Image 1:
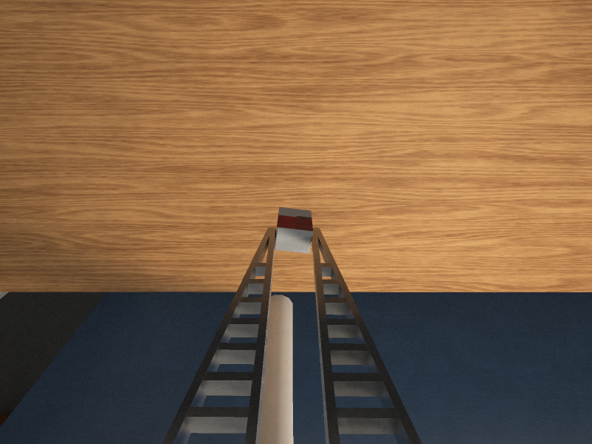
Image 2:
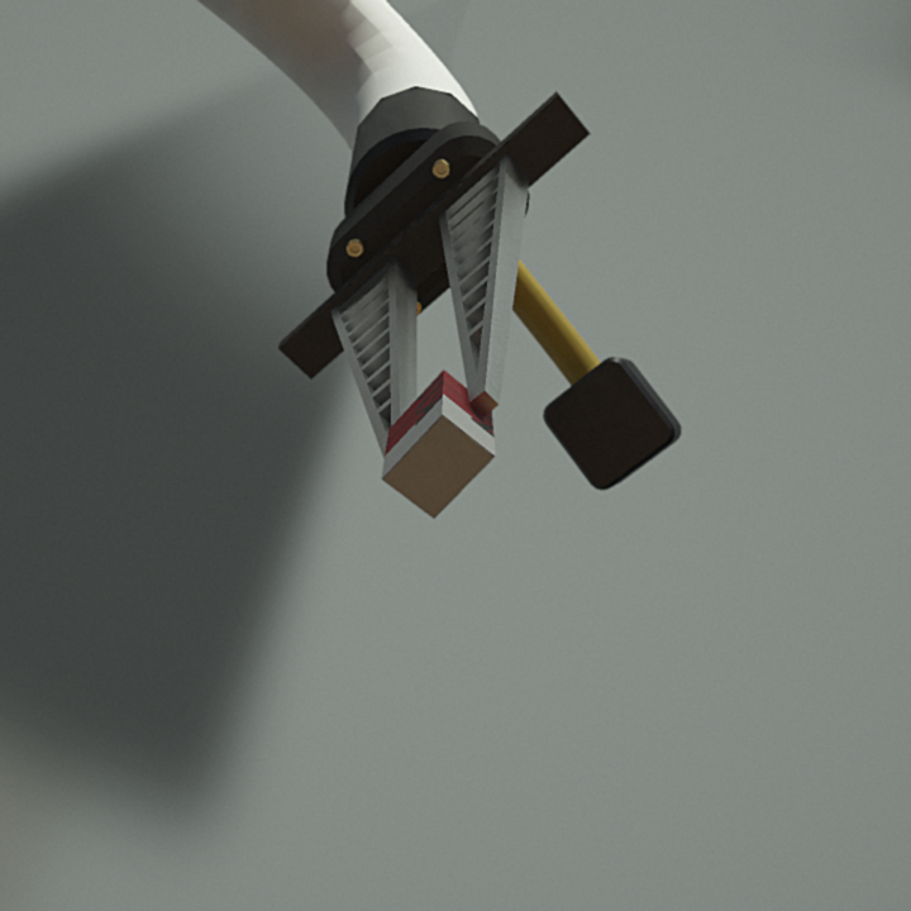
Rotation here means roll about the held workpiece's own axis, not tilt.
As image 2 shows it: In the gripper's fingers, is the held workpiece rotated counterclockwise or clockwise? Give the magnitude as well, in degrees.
Counterclockwise, 7°
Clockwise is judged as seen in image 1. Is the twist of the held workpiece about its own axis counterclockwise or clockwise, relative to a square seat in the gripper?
Clockwise
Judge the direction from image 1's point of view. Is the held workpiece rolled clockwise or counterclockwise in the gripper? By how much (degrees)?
Clockwise, 7°
